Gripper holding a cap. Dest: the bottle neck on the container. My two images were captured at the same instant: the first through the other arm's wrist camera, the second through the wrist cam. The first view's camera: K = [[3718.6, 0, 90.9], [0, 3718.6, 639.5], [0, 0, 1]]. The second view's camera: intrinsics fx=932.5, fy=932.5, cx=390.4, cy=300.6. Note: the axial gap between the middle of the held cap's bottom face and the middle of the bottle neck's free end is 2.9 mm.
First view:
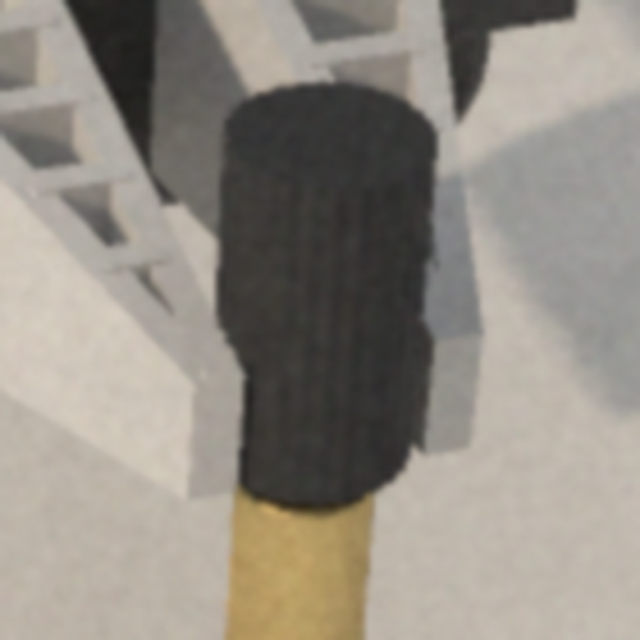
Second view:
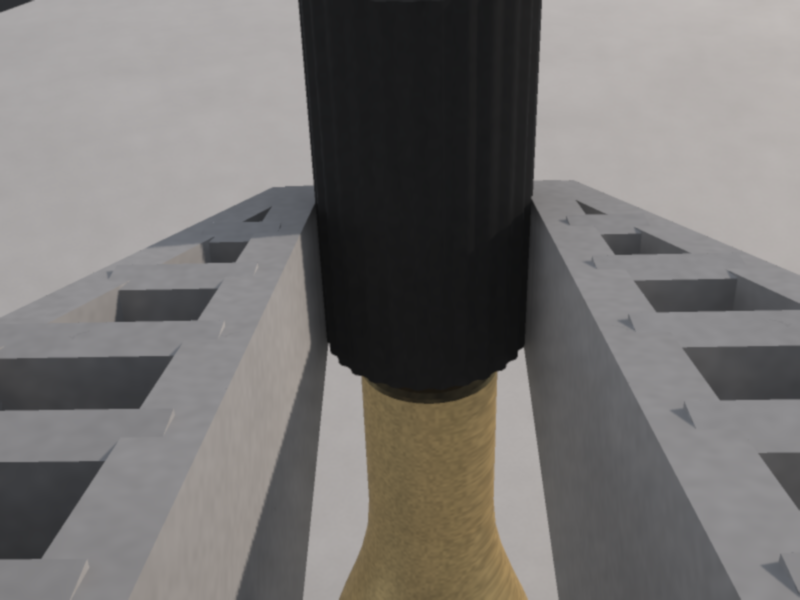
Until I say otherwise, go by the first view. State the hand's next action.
It's lined up and straight, so push it straight on.
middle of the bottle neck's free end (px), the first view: (305, 474)
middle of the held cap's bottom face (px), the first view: (309, 445)
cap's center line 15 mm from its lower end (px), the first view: (320, 289)
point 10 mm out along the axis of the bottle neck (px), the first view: (312, 373)
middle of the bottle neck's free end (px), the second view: (428, 359)
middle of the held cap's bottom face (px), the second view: (426, 331)
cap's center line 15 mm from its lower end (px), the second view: (422, 165)
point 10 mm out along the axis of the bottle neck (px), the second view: (427, 257)
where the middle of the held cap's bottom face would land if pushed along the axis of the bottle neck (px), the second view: (426, 359)
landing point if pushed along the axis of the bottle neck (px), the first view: (307, 474)
